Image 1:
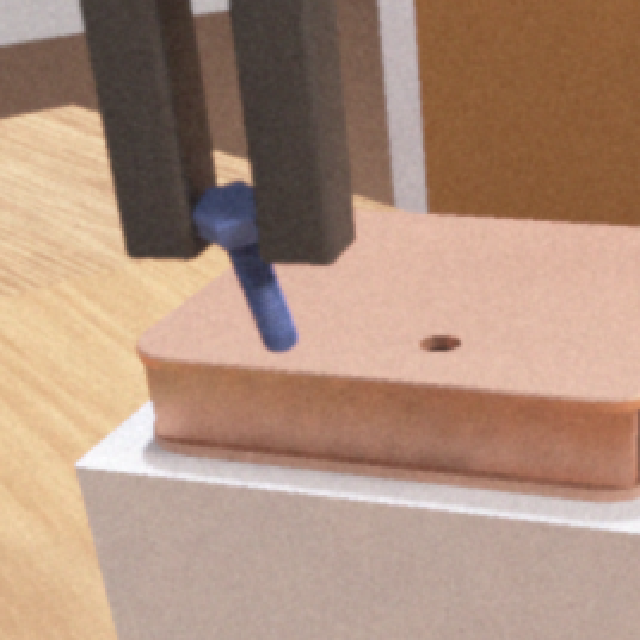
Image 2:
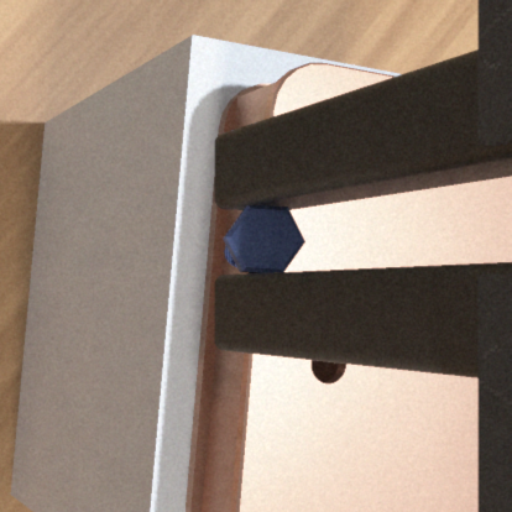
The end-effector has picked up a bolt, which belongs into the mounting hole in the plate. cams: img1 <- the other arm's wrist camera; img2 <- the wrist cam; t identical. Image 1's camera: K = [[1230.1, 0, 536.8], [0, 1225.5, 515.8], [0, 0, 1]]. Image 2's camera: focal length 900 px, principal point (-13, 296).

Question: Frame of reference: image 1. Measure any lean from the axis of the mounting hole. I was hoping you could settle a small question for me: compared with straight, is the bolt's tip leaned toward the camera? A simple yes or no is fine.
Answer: No
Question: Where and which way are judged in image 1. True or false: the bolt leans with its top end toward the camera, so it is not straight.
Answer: True
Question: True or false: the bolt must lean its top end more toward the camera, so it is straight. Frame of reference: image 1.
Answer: False
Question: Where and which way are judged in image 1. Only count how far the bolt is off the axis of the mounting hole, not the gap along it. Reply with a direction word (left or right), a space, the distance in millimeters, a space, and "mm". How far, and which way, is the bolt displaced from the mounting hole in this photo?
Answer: left 22.2 mm
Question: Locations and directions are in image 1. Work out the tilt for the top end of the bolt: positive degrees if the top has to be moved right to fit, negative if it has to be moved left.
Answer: +8°
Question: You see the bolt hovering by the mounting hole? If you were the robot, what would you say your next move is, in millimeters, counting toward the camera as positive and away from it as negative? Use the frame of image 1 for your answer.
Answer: -13.9 mm
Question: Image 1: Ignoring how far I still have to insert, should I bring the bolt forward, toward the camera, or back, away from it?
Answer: I should bring it back.
